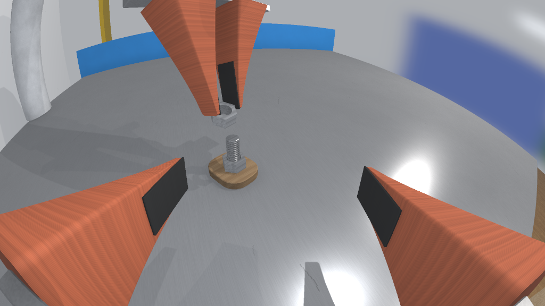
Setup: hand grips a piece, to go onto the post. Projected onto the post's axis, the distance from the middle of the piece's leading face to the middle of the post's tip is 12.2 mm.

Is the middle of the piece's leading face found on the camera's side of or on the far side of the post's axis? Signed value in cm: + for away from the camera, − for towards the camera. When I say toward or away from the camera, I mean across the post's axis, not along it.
0.5
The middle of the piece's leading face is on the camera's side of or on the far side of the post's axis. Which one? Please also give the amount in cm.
far side, 0.5 cm
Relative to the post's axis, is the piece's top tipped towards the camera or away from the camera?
towards
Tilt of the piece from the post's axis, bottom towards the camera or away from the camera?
away
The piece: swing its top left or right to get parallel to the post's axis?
left
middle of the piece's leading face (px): (223, 119)
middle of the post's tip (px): (232, 137)
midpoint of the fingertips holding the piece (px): (222, 111)
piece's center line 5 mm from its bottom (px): (223, 114)
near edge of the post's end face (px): (232, 141)
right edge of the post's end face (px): (239, 137)
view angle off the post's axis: 59 degrees
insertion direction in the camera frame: [-0.05, 0.82, 0.57]
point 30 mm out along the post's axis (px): (230, 97)
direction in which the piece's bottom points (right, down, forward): [-0.22, 0.61, 0.76]
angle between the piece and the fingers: 36 degrees
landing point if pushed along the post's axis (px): (224, 134)
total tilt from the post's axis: 19 degrees
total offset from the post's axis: 0.8 cm
